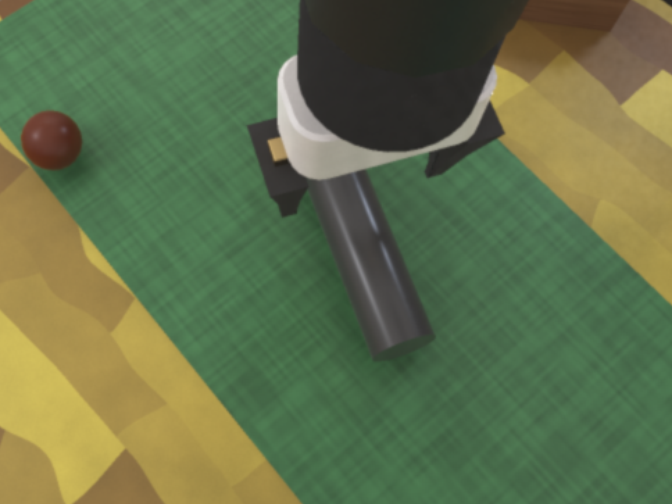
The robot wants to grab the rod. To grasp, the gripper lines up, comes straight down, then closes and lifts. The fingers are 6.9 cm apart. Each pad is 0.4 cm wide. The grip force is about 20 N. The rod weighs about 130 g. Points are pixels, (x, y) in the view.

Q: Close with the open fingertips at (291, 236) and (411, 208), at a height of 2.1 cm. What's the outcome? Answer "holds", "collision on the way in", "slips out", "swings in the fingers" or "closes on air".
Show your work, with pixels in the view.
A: Way in: clear.
The fingers overlap it by 1.4 cm from their tips.
Width at the pads: 3.4 cm
Once gripped, the pads press on it about 15° from head-on.
Weight: about 130 g
Center of mass: (354, 223), 0.0 cm horizontally from the middle of where it's gripped
The pads can hold that.
Answer: holds
